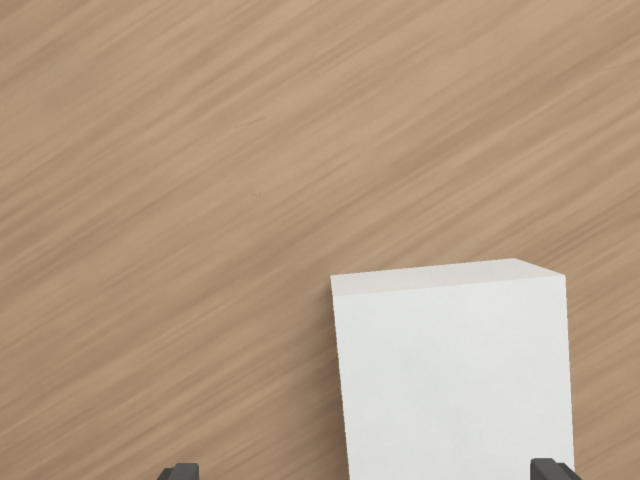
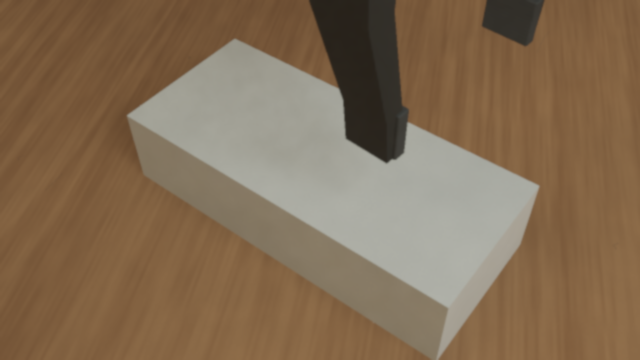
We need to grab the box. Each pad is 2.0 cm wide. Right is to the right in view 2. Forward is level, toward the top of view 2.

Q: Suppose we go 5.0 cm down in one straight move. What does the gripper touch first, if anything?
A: The box
